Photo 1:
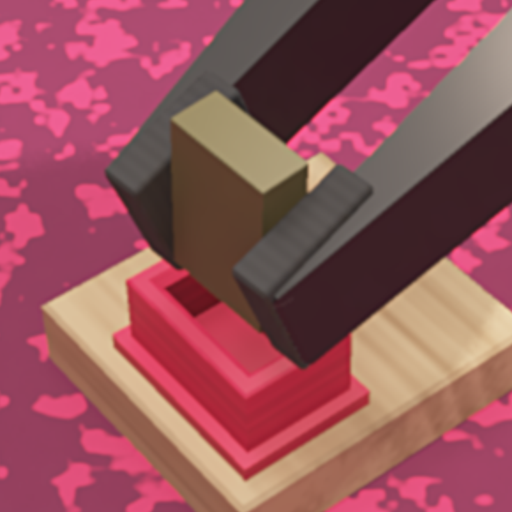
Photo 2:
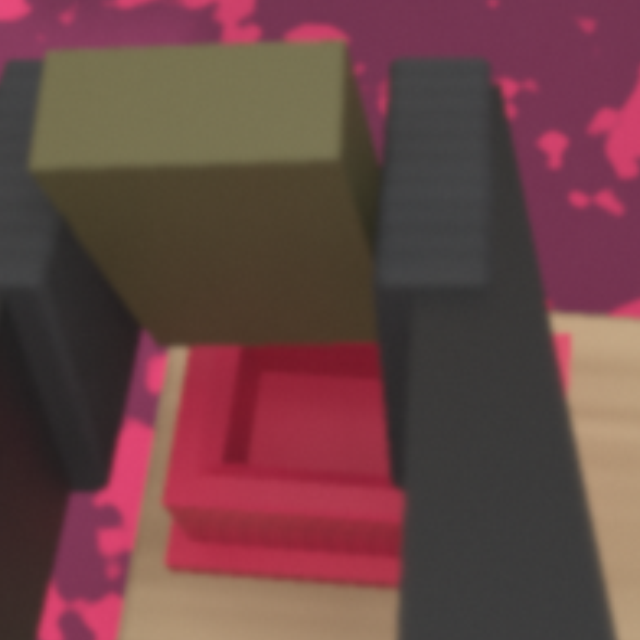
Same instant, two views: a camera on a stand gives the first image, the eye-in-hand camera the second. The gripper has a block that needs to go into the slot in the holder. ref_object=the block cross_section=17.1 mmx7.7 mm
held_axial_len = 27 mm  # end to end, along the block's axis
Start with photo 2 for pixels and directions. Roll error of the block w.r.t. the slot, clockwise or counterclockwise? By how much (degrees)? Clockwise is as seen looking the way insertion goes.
Counterclockwise, 4.5 degrees
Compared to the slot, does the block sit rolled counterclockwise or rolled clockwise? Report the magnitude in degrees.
Counterclockwise, 4.5 degrees
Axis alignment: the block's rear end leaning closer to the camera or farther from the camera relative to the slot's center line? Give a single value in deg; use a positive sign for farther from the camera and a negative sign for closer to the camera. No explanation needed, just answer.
+1.3
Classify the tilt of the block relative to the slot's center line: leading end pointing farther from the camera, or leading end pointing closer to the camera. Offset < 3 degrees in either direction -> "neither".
neither
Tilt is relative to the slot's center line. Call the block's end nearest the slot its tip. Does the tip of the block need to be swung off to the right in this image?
No.
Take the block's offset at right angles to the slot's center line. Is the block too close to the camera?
No.
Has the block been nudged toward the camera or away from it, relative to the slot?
Away from it
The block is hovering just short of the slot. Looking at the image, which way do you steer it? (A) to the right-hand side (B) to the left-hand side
A
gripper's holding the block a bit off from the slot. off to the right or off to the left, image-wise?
to the left
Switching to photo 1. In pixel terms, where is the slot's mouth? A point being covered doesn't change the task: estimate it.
(237, 304)
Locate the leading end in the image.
(237, 283)
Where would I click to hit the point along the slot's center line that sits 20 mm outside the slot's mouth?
(233, 202)
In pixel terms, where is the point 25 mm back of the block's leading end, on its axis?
(238, 151)
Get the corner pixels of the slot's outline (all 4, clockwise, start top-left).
(162, 281), (224, 246), (313, 329), (250, 366)
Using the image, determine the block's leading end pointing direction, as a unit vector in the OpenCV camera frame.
[-0.03, 0.63, 0.78]
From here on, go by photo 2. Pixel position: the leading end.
(281, 295)
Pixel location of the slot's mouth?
(360, 397)
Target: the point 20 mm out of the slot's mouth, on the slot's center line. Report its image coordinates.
(332, 296)
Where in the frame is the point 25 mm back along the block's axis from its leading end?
(196, 119)
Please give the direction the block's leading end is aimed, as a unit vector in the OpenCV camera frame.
[0.07, 0.42, 0.90]
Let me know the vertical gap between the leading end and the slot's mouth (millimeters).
11.0 mm
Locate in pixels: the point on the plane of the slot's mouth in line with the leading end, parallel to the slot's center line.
(301, 350)
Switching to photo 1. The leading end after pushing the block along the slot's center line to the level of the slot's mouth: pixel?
(239, 337)
